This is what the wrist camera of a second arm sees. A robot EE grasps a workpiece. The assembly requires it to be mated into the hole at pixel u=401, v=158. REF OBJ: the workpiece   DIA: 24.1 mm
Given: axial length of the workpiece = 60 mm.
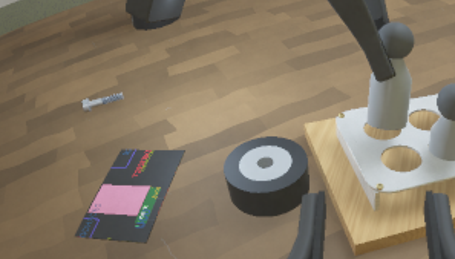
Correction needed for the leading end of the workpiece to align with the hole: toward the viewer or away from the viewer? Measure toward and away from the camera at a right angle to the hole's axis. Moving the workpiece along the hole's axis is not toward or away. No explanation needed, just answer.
Toward

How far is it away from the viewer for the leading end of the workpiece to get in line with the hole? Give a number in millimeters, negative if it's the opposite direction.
-13.3

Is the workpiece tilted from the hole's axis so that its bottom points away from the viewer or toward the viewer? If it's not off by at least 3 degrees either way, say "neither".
Toward

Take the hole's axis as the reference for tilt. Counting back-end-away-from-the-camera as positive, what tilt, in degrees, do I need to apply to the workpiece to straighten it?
-17 degrees

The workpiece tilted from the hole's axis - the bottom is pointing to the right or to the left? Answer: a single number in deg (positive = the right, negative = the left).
-2

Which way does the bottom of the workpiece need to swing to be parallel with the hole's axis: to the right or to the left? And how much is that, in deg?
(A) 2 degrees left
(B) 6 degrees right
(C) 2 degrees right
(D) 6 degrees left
C
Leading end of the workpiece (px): (386, 123)
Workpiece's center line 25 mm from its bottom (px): (390, 82)
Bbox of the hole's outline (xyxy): [380, 145, 422, 172]
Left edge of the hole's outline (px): (380, 156)
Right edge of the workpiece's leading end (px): (405, 125)
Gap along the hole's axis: 14.6 mm
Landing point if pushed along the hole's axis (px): (385, 143)
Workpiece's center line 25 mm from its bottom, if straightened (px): (388, 87)
